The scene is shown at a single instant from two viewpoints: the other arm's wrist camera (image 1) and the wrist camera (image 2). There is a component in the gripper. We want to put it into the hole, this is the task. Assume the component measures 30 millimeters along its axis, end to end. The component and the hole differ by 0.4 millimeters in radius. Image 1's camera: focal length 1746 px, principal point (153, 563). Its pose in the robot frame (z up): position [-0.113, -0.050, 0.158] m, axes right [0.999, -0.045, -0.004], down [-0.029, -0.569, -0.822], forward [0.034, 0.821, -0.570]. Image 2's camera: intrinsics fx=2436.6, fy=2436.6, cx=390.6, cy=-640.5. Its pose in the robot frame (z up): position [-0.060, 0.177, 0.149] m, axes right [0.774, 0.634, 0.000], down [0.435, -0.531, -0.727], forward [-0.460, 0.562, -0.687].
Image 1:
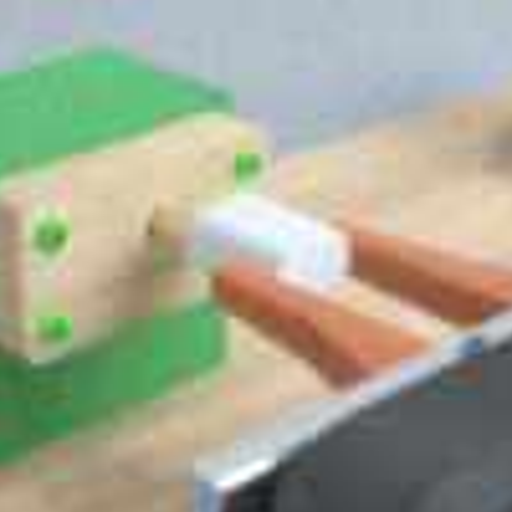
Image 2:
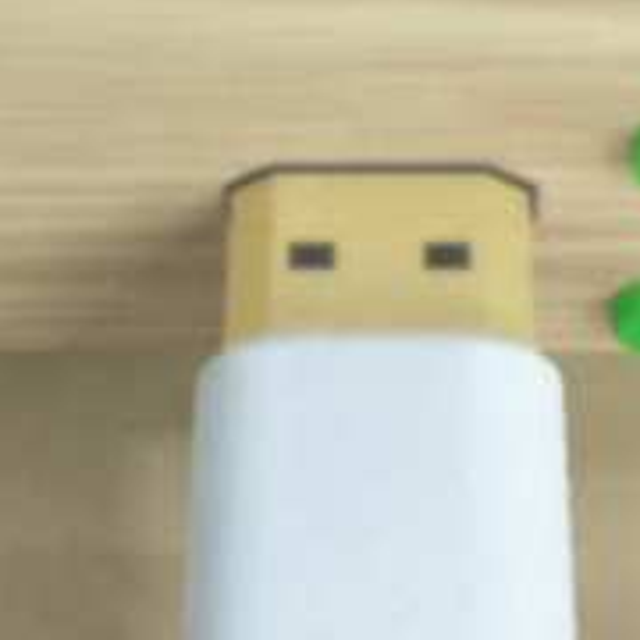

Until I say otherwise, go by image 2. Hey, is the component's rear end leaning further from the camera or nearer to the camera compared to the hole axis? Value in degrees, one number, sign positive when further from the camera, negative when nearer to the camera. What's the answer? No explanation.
0
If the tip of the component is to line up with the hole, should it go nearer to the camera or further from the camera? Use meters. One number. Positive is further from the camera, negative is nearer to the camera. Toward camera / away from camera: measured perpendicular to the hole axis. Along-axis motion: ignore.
0.0002
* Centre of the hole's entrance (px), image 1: (182, 214)
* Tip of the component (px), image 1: (182, 213)
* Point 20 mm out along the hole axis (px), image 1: (267, 252)
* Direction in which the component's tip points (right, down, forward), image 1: [-0.67, -0.43, 0.61]
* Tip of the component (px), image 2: (380, 192)
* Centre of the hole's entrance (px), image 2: (380, 191)
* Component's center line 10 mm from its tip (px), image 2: (379, 403)
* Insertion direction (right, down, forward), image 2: [0.00, -0.69, 0.73]
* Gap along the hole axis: 0.0002 m
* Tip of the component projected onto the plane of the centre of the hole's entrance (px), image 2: (380, 189)
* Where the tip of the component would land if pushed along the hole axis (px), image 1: (182, 212)
